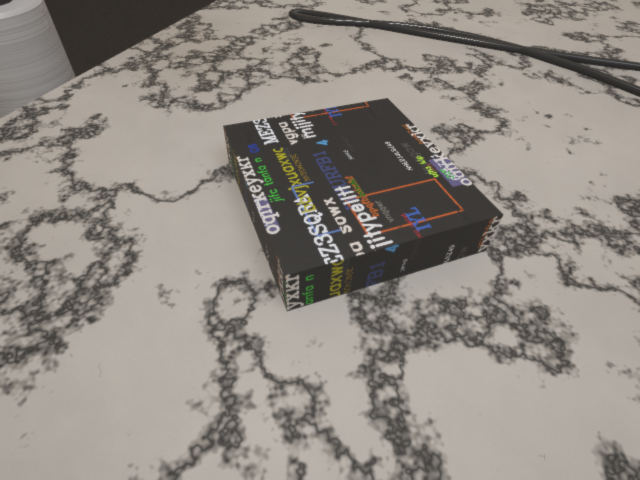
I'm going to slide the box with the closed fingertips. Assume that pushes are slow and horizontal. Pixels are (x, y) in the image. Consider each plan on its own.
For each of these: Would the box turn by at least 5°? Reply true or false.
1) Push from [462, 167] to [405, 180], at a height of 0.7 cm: false
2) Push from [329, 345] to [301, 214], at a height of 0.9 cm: true
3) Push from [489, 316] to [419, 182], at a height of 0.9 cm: true
